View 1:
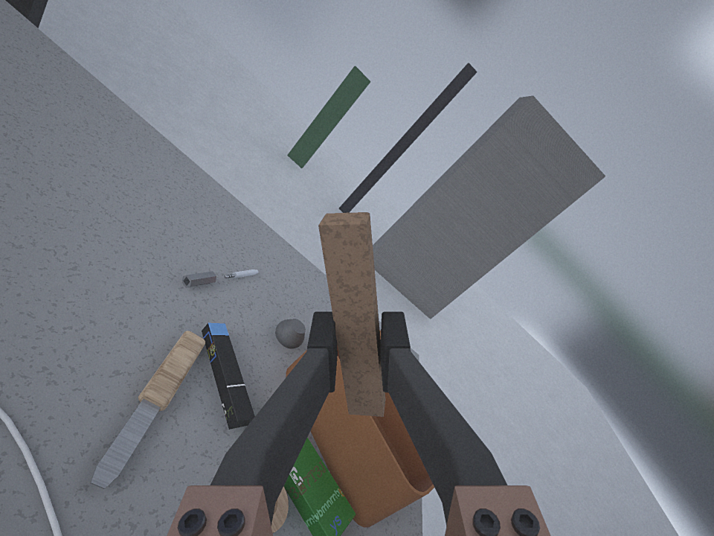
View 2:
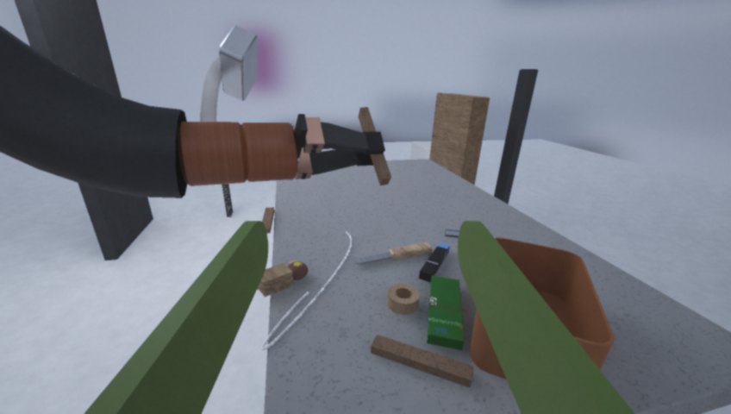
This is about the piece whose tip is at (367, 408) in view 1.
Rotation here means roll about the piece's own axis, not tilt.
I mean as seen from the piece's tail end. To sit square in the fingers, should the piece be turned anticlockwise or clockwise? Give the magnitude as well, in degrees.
anticlockwise, 9 deg
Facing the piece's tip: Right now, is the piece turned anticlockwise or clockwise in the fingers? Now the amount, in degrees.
anticlockwise, 9 deg
